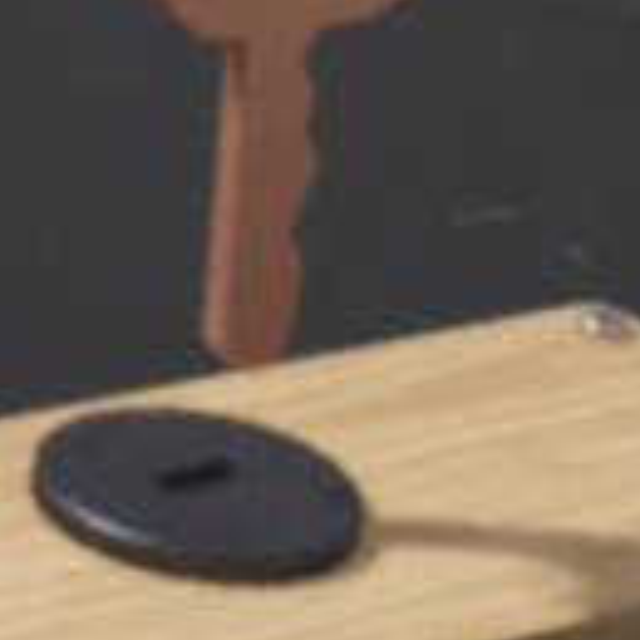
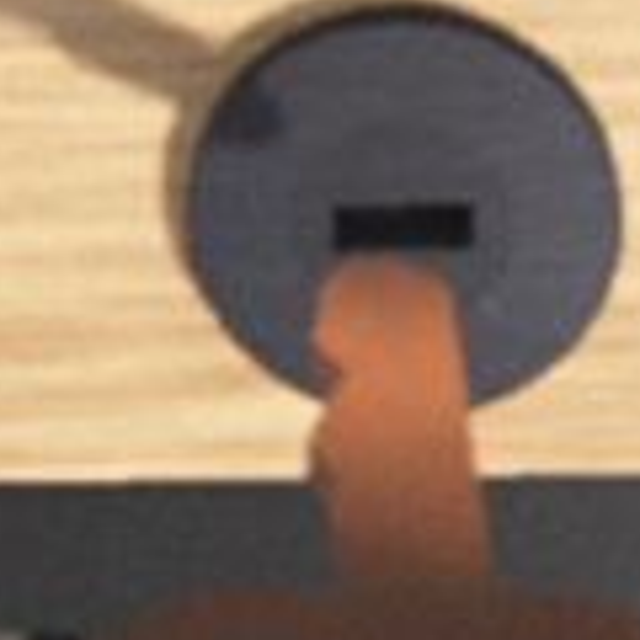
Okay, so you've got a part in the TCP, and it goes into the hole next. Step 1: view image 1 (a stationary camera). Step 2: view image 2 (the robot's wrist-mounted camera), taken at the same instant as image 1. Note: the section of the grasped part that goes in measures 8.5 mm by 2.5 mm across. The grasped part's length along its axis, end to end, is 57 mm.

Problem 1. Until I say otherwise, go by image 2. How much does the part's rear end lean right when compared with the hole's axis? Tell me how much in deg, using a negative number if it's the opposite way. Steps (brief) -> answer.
Leading end at [371, 277]
30 mm back along its center line: [399, 621]
If it were straight, that would be at [366, 585]
The difference has a component of 32.8 px right
At about 22.79 px/mm, that's 32.8 / 22.79 = 1.4 mm
Its rear end leans asin(1.4 / 30) = 3° that way, so its leading end points left
Final answer: 3
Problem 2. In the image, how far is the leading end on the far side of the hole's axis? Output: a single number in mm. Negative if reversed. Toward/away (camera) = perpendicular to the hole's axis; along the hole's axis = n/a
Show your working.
Image 2: leading end at [371, 277], hole at [402, 227]
Image 1: leading end at [250, 366], hole at [199, 476]
Let g be the gap along the axis, d the offset away from image 2's camera, and s the offset to the right in image 2
s ≈ -1.9 mm
In image 2 it looks 2.9 mm out along the axis: 0.42 g + 0.91 d + 0.02 s = 2.9
In image 1 it looks 9.8 mm out along the axis: 0.91 g + 0.32 d - 0.28 s = 9.8
Solving: g = 10.8 mm, d = -1.8 mm
Final answer: -1.8
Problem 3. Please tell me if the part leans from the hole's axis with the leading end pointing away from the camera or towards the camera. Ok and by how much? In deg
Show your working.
If it were straight, the part would be seen about 26° from end-on
It's seen about 30° from end-on
Its rear end leans 30 - 26 = 4° away from the camera, so its leading end points towards the camera
Final answer: 4 degrees towards
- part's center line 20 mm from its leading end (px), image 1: [270, 141]
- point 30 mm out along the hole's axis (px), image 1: [255, 148]
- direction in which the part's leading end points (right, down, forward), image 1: [-0.04, 0.94, 0.34]
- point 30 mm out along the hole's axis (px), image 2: [408, 485]
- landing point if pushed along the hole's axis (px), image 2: [372, 201]
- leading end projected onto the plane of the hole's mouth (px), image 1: [230, 482]
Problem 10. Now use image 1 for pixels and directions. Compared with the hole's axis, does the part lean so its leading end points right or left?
right
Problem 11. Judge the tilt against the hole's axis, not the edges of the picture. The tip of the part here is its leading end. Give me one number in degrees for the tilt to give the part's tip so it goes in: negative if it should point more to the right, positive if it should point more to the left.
+4°
